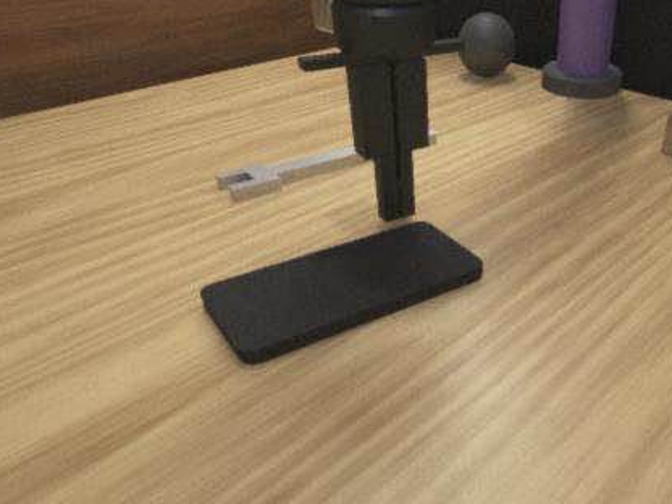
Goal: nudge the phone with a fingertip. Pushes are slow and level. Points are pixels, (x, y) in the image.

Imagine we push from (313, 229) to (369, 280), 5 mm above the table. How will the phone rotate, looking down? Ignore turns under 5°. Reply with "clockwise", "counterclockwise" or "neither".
clockwise
